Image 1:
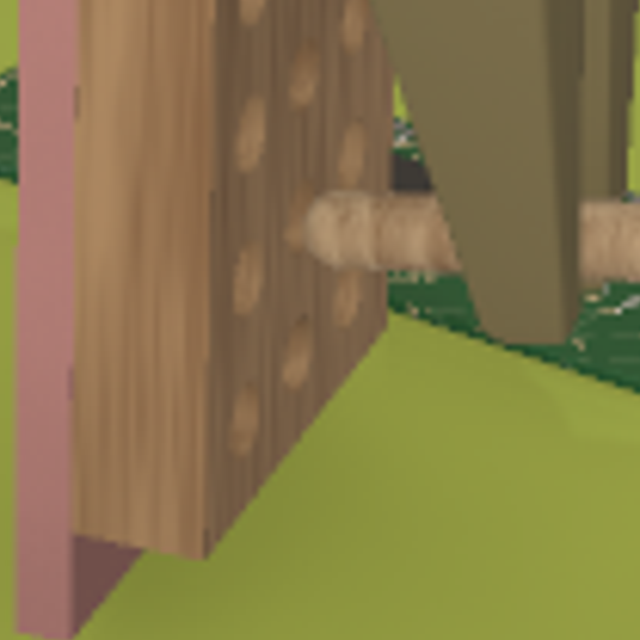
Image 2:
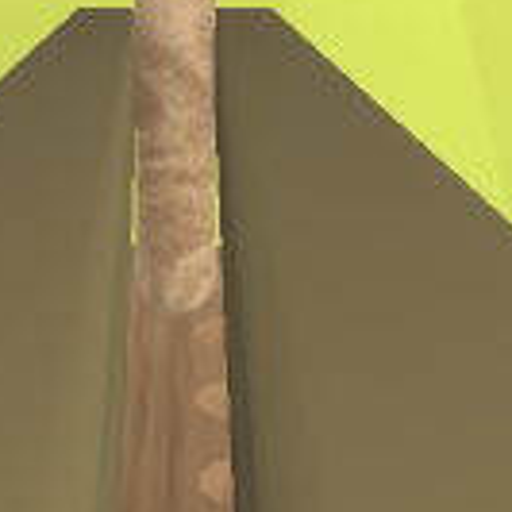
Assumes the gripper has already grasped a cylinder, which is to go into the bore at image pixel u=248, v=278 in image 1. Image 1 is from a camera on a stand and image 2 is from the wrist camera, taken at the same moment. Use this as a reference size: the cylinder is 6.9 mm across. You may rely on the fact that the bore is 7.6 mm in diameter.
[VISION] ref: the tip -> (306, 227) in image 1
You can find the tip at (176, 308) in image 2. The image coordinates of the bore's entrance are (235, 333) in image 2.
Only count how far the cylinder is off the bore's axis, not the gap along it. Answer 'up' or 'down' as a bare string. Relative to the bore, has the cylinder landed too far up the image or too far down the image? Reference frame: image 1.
up

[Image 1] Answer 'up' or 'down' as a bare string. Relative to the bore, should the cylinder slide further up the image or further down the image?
down

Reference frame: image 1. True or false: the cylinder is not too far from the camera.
False

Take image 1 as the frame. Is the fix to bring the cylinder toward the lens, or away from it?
Toward the lens, 3.3 mm.

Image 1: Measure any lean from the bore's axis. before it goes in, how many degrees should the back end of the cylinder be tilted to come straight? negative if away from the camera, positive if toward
-4°

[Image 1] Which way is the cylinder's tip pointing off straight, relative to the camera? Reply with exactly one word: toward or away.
away

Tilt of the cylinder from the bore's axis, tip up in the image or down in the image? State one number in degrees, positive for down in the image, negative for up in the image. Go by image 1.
8

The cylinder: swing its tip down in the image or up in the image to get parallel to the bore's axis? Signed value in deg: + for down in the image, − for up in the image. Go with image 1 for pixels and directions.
-8
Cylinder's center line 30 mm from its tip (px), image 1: (626, 241)
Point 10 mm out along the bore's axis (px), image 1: (353, 298)
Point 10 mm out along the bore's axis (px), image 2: (235, 225)
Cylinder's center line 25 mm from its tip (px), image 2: (175, 44)
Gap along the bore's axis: 3.6 mm
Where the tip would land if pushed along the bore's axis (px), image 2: (176, 347)
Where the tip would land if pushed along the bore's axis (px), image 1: (269, 220)

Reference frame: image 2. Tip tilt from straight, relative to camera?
9° away from the camera.
